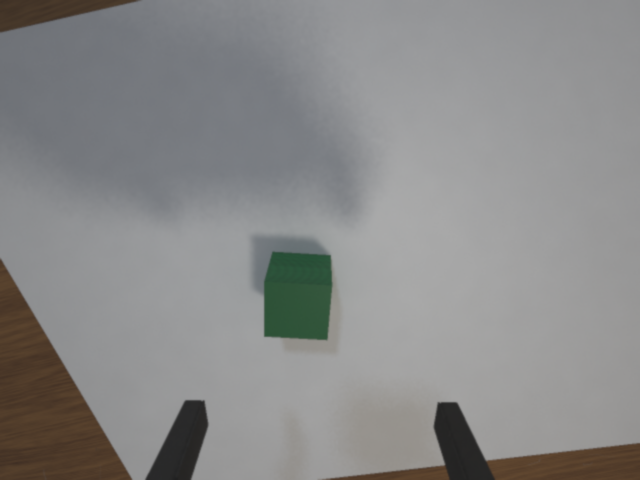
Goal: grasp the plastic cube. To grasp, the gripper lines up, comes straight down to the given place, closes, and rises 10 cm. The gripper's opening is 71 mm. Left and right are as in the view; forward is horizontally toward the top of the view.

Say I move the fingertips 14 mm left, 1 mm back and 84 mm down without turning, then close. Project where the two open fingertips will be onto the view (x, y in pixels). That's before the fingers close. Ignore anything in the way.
[225, 278] and [363, 279]

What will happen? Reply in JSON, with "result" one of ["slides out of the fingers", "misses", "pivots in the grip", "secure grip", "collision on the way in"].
{"result": "secure grip"}
